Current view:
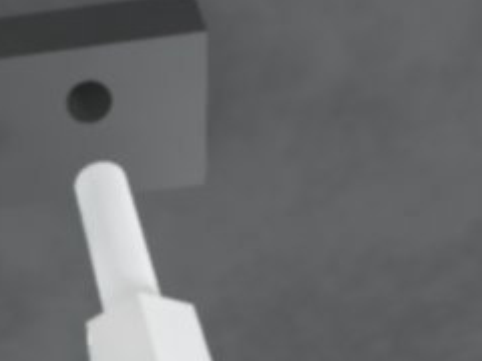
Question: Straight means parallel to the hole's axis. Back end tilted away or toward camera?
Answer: away
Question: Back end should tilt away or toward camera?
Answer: toward
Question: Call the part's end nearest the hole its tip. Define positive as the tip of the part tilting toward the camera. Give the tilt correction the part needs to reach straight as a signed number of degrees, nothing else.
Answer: -5
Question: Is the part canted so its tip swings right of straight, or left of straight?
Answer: Left
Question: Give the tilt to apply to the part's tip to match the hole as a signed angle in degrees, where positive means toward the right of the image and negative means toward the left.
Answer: +5°
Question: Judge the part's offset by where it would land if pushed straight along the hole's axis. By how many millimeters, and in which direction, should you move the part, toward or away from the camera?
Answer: 1.6 mm away from the camera
